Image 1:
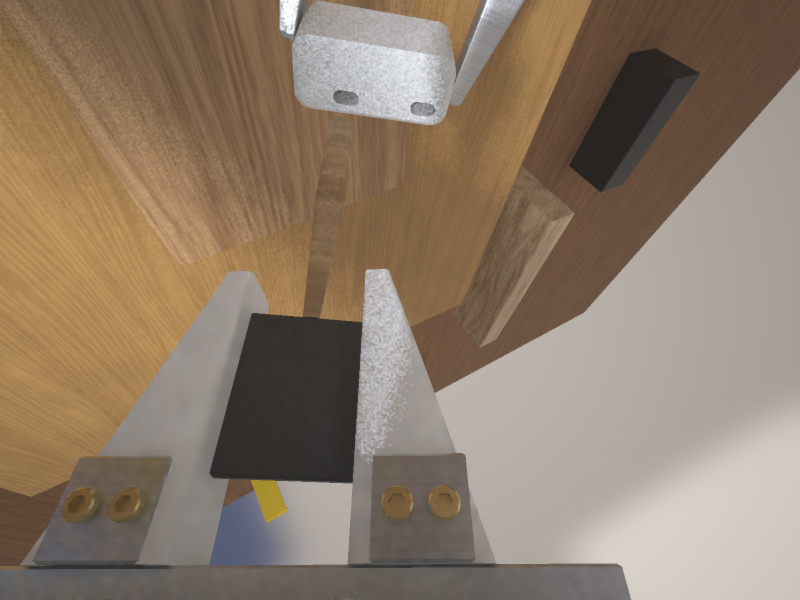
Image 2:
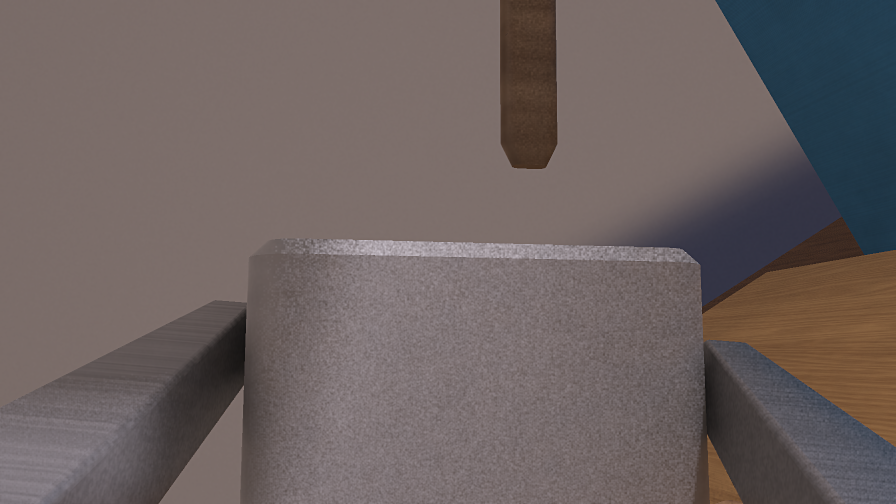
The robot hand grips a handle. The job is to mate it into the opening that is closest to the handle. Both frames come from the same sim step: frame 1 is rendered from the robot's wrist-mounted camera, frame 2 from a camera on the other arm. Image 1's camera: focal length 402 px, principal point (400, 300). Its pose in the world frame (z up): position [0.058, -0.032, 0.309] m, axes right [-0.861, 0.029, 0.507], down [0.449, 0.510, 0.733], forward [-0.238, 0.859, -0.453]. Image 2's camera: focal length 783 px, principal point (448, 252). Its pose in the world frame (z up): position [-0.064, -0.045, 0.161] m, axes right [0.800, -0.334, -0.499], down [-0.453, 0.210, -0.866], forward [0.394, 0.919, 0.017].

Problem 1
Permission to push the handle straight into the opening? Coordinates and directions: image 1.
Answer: Yes. It's lined up and straight, so slide it straight in.
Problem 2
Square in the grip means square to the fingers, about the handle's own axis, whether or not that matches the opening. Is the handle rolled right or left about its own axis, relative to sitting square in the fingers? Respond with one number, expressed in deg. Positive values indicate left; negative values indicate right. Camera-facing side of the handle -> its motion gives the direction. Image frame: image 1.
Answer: -10
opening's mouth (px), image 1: (345, 98)
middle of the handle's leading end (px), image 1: (342, 119)
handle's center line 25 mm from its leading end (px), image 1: (336, 156)
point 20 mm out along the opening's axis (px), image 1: (342, 123)
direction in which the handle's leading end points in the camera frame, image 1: [0.00, -0.81, 0.58]
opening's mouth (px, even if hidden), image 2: (530, 260)
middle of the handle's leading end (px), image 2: (529, 166)
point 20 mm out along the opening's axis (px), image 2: (529, 144)
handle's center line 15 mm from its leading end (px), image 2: (528, 82)
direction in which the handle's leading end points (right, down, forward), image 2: [-0.01, 0.99, -0.13]
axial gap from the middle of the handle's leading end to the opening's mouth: 16.2 mm
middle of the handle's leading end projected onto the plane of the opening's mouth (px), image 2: (530, 260)
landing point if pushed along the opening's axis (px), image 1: (345, 98)
